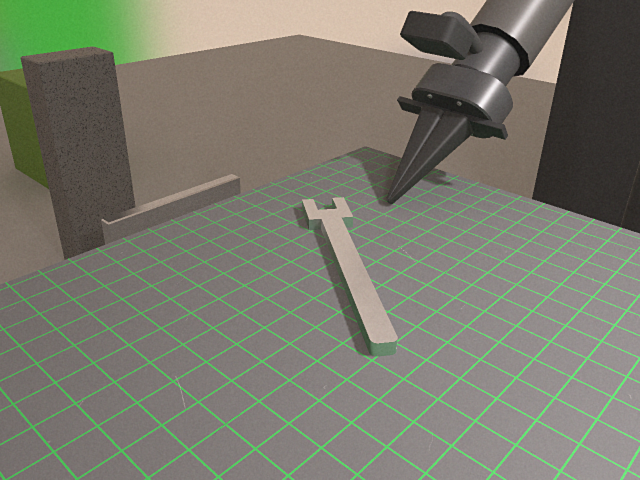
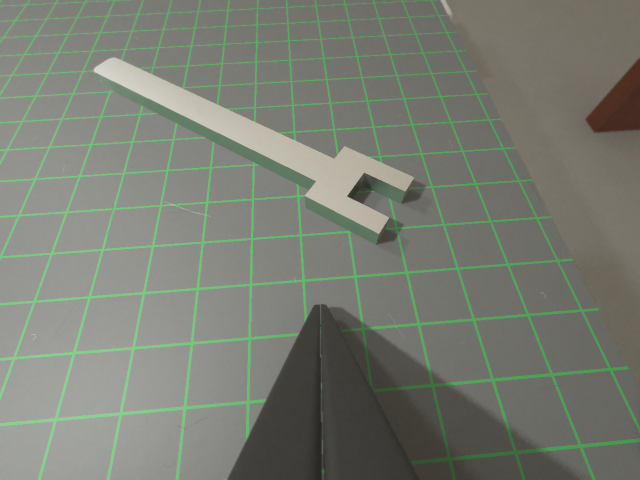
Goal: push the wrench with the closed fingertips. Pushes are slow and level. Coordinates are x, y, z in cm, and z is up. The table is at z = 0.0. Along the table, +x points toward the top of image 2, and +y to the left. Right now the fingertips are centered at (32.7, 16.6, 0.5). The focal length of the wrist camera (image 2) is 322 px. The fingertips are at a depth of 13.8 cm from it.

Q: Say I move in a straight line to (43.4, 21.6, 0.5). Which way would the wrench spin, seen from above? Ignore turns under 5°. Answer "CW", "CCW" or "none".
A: none

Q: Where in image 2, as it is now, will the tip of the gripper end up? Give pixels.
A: (234, 131)
